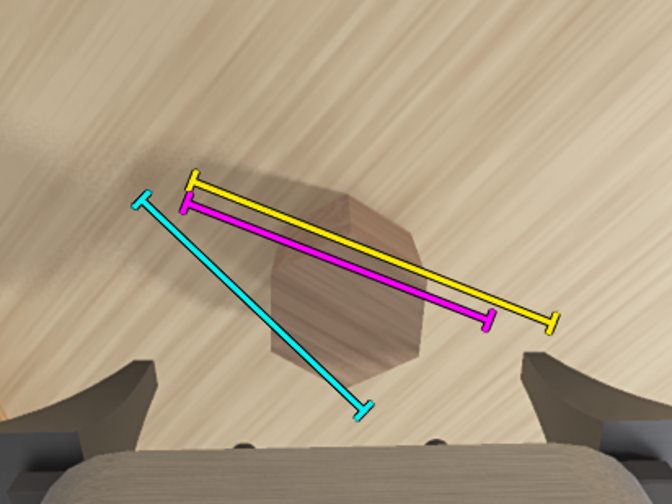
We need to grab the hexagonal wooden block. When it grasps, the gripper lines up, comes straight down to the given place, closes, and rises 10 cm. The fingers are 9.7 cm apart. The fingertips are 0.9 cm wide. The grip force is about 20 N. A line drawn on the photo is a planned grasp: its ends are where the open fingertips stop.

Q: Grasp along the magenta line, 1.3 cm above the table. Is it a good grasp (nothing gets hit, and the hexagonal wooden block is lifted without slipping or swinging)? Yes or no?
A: Yes
